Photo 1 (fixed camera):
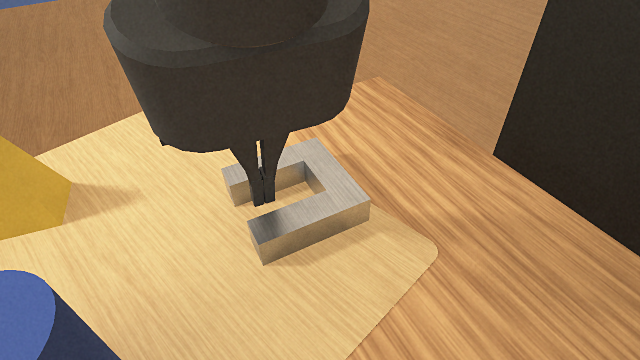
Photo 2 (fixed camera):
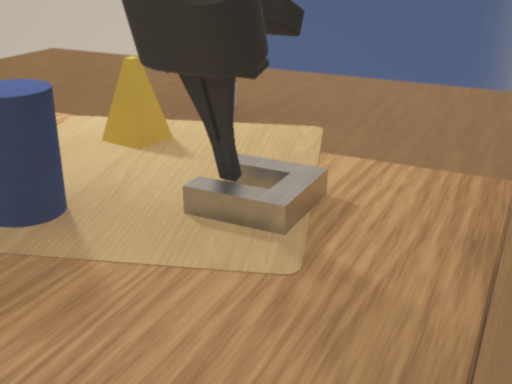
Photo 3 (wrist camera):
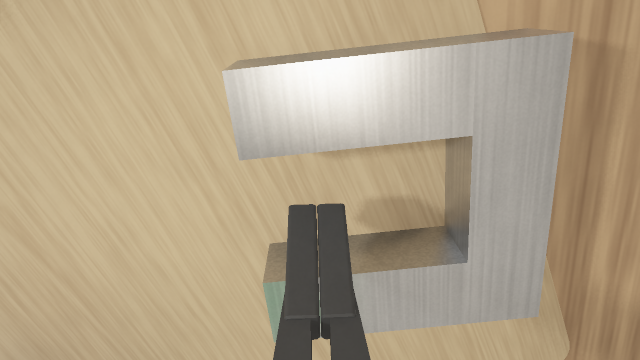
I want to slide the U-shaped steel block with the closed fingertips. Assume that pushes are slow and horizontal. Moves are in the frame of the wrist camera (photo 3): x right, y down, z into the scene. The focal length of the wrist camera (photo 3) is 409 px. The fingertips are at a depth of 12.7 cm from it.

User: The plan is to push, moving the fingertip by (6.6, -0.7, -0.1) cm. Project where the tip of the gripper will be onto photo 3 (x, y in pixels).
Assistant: (532, 194)

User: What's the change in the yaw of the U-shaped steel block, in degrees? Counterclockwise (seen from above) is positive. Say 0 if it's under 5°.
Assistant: 0
